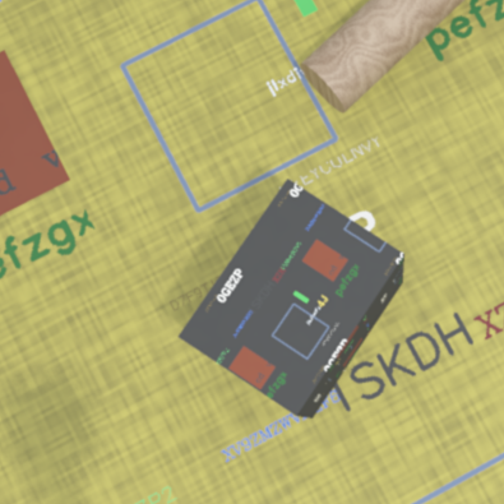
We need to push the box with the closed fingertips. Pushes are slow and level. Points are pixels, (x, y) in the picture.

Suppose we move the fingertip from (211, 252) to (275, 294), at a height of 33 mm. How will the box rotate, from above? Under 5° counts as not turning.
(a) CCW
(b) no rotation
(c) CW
b

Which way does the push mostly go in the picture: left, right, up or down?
right
